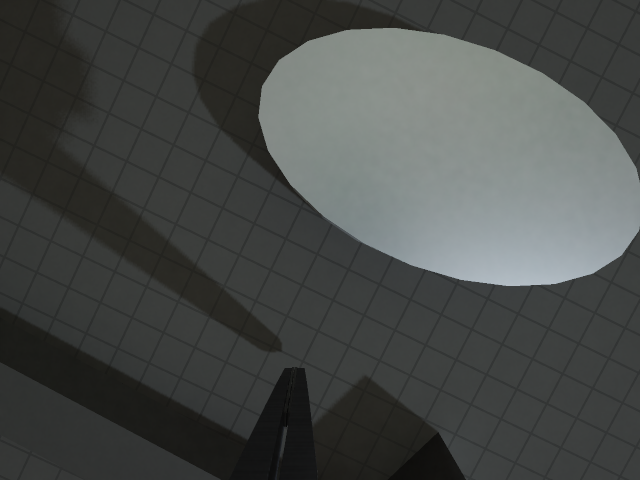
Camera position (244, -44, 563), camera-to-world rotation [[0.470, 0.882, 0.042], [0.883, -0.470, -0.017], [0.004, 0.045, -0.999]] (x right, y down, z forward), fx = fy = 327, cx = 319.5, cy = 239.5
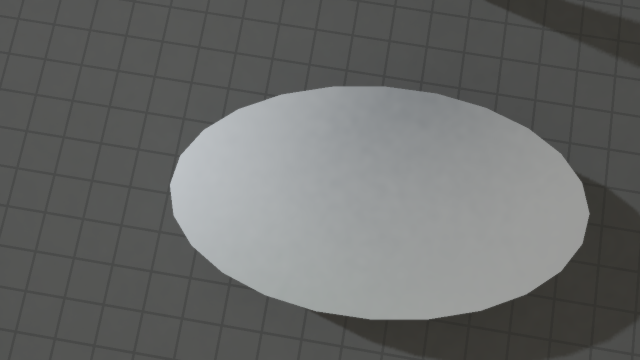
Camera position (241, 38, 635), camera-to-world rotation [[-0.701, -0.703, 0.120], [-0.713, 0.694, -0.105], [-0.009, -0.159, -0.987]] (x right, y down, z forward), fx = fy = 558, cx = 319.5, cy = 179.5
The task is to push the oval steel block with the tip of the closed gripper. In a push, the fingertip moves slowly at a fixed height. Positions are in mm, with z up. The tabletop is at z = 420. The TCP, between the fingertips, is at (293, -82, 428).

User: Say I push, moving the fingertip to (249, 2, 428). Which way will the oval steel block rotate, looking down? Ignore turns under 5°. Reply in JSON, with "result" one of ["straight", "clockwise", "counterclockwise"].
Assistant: {"result": "straight"}

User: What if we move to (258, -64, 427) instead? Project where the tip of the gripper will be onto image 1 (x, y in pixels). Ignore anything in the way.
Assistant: (292, 278)
